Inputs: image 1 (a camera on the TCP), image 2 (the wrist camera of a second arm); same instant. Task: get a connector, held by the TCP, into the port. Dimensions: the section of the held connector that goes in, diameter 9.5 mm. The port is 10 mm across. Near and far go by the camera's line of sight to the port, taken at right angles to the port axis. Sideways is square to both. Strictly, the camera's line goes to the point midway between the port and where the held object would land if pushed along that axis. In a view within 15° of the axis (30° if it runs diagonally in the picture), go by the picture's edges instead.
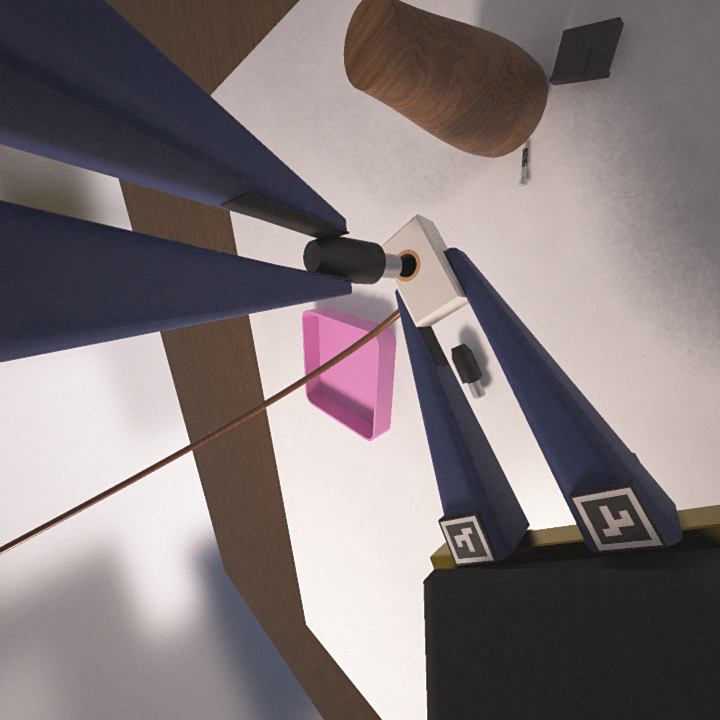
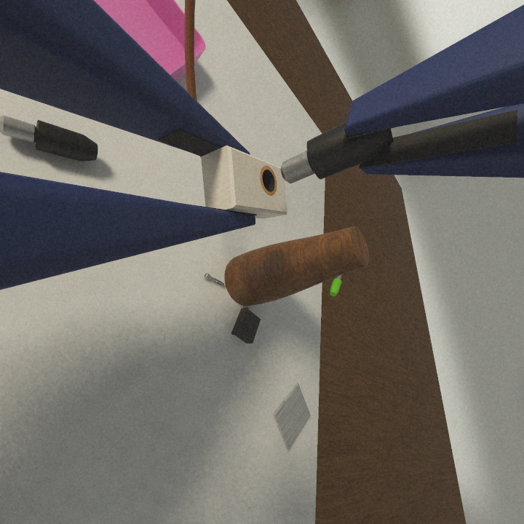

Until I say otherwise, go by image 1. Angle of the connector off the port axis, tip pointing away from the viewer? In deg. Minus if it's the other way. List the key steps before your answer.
Tip at (395, 266)
30 mm back along its center line: (338, 259)
If it were straight, that would be at (348, 256)
The difference has a component of 10.7 px away from the viewer
At about 2.21 px/mm, that's 10.7 / 2.21 = 4.8 mm
Its back end leans asin(4.8 / 30) = 9° that way, so its tip points toward the viewer
Answer: -9
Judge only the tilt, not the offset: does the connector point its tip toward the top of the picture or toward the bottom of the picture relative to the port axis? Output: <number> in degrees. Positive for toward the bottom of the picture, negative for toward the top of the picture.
-4
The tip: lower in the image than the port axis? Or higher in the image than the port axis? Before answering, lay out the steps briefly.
Tip at (395, 266), port at (406, 265)
Gap along the axis ≈ 9.4 mm
Pushed straight in, it lands at (407, 269)
Its miss has a component of 3.4 px toward the bottom of the picture
Scale that way ≈ 2.43 px/mm
Offset = 3.4 / 2.43 = 1.4 mm
Answer: lower
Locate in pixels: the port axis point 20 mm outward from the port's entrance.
(380, 259)
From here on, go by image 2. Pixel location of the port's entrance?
(268, 180)
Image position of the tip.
(284, 174)
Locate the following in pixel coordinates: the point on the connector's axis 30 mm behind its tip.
(356, 141)
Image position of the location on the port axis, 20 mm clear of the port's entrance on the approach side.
(308, 169)
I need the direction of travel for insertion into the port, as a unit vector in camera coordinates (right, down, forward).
[-0.80, 0.03, 0.60]
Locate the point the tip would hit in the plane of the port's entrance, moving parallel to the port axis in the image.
(266, 179)
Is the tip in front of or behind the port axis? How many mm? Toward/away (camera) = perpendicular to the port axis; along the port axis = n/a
in front, 1.3 mm
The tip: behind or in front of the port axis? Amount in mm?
in front, 1.3 mm
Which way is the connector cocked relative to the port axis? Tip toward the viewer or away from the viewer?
toward
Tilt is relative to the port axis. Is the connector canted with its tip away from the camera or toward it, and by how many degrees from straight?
Tip toward the camera, 7°
